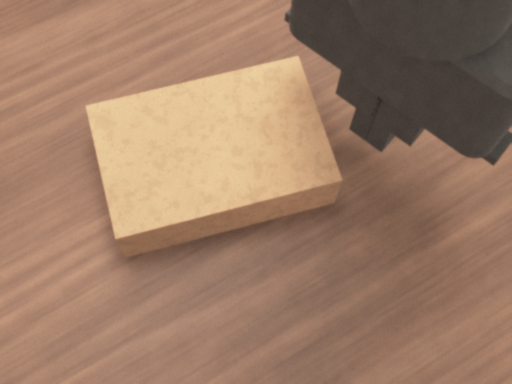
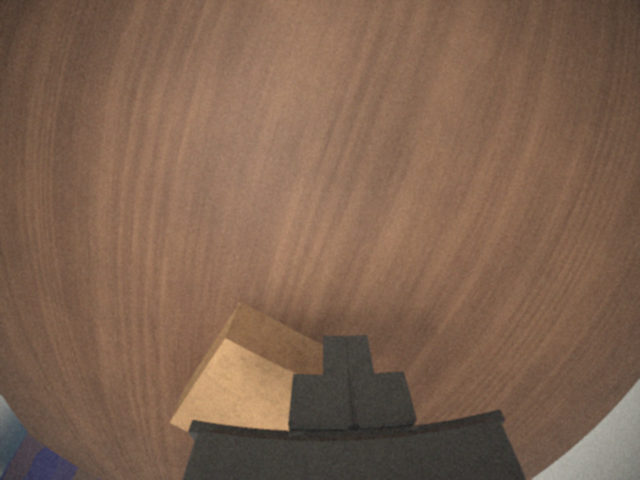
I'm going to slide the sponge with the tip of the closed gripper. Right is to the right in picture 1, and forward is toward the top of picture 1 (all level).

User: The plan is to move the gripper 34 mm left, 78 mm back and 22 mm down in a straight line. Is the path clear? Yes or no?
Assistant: No
